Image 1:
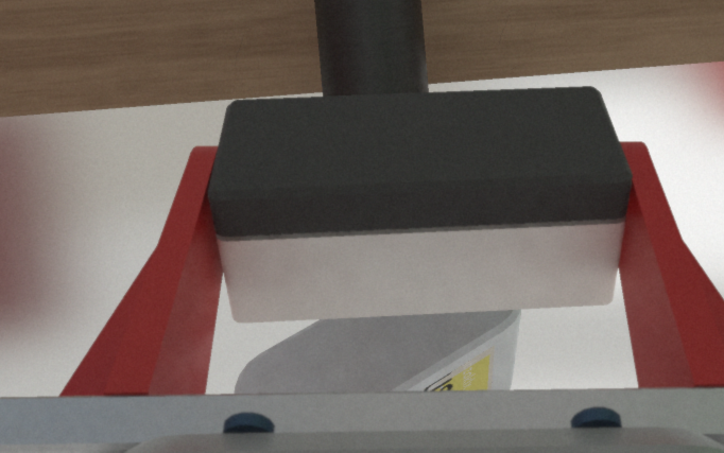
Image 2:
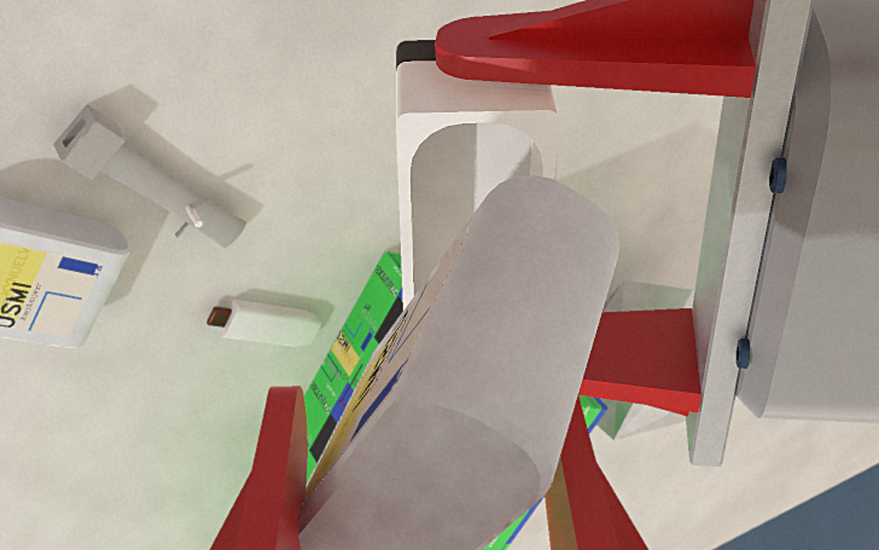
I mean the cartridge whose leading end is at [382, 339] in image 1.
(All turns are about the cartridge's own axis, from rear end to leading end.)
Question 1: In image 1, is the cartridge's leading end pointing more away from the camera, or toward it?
toward
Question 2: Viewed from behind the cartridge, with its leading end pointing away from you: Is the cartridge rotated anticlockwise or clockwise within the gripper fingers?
clockwise
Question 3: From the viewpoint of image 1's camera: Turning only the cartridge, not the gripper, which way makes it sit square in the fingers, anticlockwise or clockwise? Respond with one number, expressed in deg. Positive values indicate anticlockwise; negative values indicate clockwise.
-28
